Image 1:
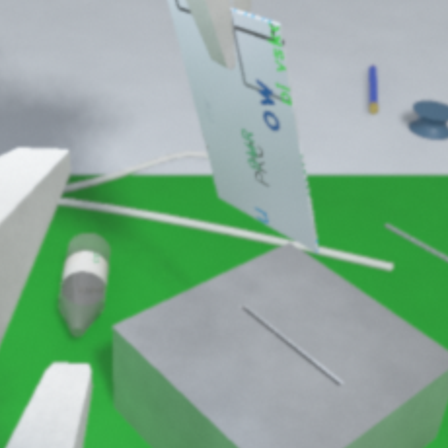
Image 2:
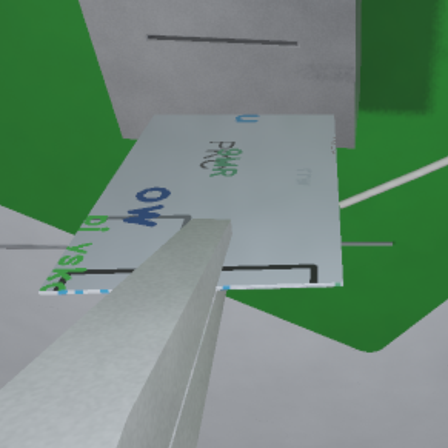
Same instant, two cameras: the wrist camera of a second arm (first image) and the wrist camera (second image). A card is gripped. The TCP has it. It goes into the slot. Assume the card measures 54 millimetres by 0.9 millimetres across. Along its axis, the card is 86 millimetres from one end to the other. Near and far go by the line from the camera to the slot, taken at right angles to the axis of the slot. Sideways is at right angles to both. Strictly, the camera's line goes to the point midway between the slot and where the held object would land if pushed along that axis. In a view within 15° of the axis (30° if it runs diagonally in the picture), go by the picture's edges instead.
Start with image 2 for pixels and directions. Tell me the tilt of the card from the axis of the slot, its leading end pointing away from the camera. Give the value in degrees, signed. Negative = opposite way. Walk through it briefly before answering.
Leading end at (245, 115)
50 mm back along its center line: (222, 194)
If it were straight, that would be at (207, 236)
The difference has a component of 39.0 px toward the camera
At about 2.83 px/mm, that's 39.0 / 2.83 = 13.8 mm
Its back end leans asin(13.8 / 50) = 16° that way, so its leading end points away from the camera
Answer: +16
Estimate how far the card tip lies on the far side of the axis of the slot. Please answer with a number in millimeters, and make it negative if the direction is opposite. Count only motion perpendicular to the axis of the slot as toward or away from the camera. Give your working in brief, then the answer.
Image 2: leading end at (245, 115), slot at (222, 41)
Image 1: leading end at (265, 223), slot at (288, 342)
Let g be the gap along the axis, d the offset away from image 2's camera, and s the offset to the right in image 2
s ≈ 15.2 mm
In image 2 it looks 17.5 mm out along the axis: 0.55 g + 0.84 d - 0.05 s = 17.5
In image 1 it looks -14.9 mm across the axis (right is positive): 0.9 d - 0.44 s = -14.9
Solving: g = 47.1 mm, d = -9.1 mm
Answer: -9.1
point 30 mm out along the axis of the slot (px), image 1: (298, 282)
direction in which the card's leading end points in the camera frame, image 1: [0.16, 0.77, 0.62]
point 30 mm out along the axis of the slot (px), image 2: (202, 87)
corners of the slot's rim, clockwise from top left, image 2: (148, 35), (295, 42), (296, 46), (149, 40)
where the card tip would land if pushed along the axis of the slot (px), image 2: (270, 37)
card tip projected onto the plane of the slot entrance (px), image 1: (254, 320)
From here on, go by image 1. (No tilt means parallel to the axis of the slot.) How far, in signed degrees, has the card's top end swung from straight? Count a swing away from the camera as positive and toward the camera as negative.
-7°
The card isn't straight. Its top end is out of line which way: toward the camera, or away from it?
toward
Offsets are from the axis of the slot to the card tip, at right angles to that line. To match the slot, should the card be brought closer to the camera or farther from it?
Closer
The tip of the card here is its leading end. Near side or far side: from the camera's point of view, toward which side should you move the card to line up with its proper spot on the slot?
Near side
